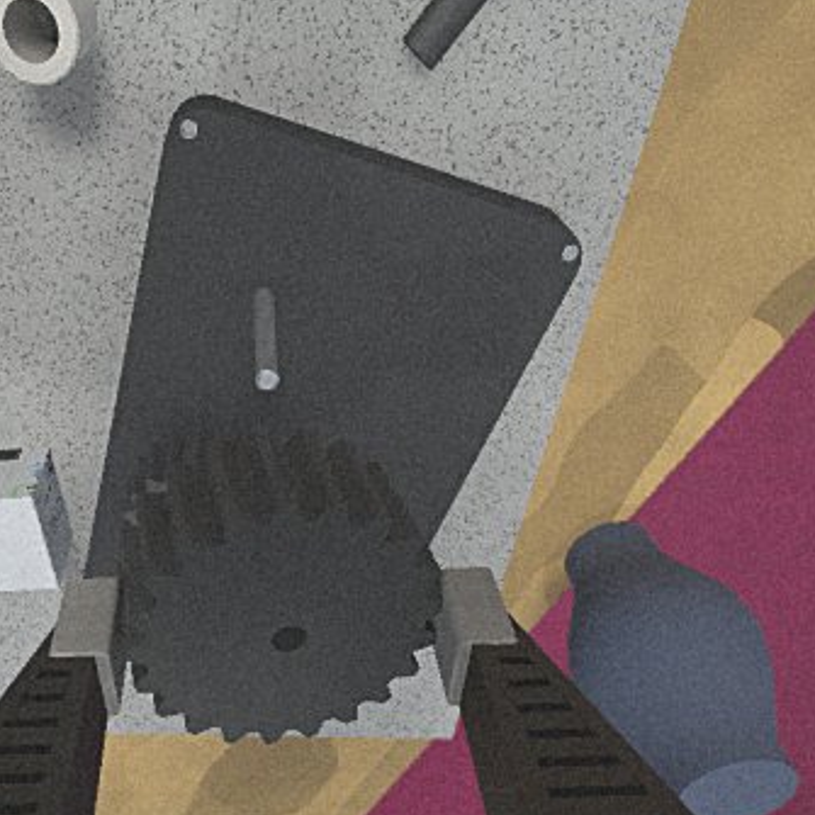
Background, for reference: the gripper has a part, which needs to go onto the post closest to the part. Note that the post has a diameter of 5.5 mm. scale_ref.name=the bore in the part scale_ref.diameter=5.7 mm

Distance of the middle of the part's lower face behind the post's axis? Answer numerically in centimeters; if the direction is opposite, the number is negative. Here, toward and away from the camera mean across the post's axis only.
+0.16
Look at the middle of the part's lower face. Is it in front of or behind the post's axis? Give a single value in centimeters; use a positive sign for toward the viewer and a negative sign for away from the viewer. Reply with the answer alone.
-0.16
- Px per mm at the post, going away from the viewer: 3.9
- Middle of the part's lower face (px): x=264, y=556
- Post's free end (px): x=267, y=382
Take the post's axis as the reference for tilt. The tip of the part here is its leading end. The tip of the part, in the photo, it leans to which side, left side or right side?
left
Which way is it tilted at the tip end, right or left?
left
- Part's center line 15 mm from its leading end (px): x=280, y=611
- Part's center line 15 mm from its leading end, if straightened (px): x=265, y=612
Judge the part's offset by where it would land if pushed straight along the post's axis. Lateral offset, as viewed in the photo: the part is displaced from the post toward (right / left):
Left
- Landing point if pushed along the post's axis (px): x=259, y=388
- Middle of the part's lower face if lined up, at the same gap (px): x=273, y=548
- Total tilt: 10 degrees
